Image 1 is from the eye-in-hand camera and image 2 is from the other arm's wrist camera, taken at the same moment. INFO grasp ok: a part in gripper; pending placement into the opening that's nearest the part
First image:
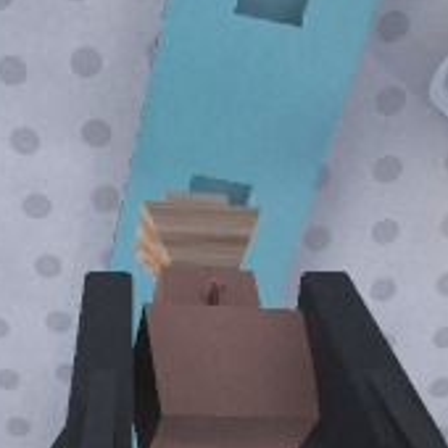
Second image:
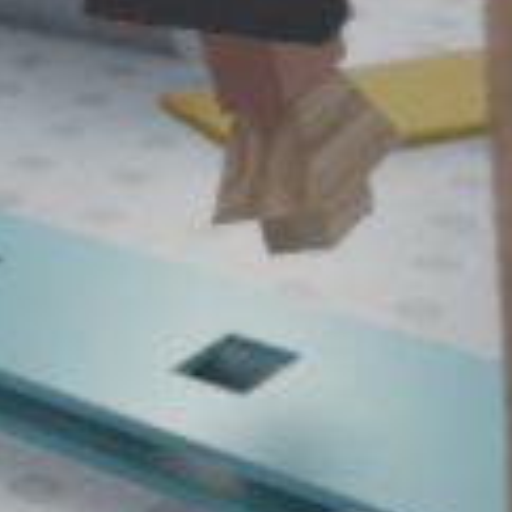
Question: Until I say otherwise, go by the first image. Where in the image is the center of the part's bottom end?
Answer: (191, 206)

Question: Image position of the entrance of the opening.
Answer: (218, 200)

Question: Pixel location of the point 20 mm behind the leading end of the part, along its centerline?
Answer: (205, 307)

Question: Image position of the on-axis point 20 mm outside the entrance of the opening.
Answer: (234, 253)

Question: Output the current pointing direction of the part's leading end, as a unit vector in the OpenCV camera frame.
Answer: [-0.03, -0.67, 0.74]

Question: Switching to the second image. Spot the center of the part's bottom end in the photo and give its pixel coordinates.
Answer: (322, 233)

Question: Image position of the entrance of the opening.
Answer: (236, 363)

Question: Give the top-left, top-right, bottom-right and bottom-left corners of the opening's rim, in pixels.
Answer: (170, 370), (231, 332), (303, 355), (242, 395)

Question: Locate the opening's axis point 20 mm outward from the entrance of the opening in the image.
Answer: (259, 182)

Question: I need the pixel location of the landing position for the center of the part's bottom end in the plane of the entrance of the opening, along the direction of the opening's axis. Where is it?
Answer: (305, 348)

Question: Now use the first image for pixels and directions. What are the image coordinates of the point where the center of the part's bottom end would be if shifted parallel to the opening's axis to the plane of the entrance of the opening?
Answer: (184, 176)

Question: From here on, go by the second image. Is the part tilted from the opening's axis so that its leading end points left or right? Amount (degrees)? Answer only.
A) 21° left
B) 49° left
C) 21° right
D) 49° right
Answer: C

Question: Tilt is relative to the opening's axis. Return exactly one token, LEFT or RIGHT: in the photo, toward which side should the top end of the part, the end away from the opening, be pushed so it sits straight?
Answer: RIGHT

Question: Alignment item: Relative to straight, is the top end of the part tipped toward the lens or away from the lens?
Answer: The top end is tipped 4° away from the lens.

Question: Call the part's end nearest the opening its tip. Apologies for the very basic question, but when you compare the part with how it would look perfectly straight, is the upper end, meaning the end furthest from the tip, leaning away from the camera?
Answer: Yes

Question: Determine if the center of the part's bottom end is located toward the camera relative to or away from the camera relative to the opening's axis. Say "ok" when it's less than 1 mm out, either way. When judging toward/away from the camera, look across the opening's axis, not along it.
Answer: away

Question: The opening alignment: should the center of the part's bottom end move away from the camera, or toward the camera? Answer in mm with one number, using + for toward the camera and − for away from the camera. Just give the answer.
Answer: 5

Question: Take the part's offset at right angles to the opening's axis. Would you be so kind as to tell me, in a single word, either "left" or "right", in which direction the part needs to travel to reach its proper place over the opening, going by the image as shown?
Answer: left

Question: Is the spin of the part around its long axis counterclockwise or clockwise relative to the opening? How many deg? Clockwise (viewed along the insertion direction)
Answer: 5° counterclockwise

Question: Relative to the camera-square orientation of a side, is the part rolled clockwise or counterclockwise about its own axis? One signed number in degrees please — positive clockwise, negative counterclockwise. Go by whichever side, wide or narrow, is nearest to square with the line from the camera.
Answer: 29
